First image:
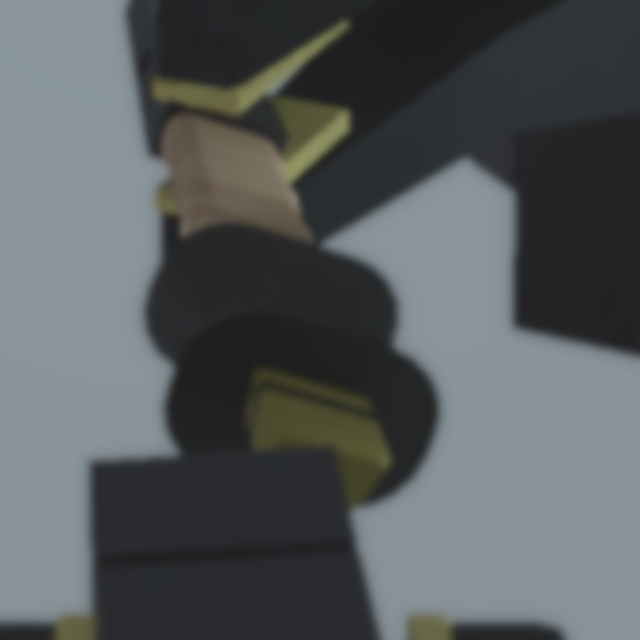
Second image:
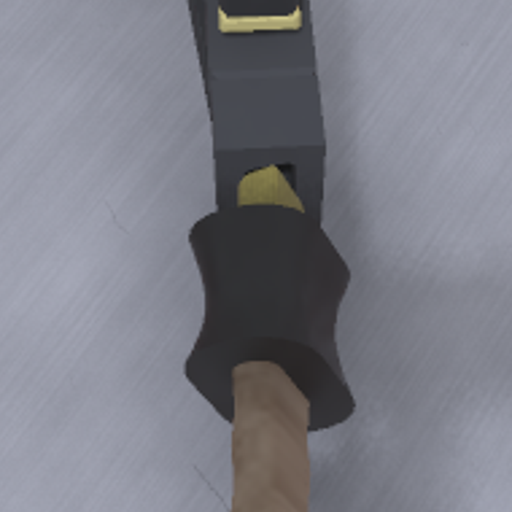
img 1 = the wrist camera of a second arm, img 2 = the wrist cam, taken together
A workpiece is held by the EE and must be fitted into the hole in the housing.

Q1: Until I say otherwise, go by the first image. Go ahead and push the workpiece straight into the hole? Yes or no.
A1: No. Swing the workpiece's tail end 2° right and 4° closer to the camera, pivoting on its tip. Twist it 22° clockwise, as seen from its tail end. Shift the workpiece 6.7 mm left and 1.5 mm closer to the camera. Then slide it straight in.
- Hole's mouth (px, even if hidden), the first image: (211, 529)
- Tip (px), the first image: (323, 475)
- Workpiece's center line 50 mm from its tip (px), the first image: (211, 124)
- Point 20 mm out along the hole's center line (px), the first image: (181, 327)
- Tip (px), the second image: (271, 188)
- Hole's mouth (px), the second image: (270, 191)
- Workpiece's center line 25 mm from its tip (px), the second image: (271, 461)
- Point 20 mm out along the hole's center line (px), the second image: (287, 387)
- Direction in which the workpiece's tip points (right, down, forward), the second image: [0.00, -0.78, 0.62]
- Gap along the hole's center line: 4.5 mm
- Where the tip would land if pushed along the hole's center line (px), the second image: (267, 146)
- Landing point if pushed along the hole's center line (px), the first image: (335, 526)
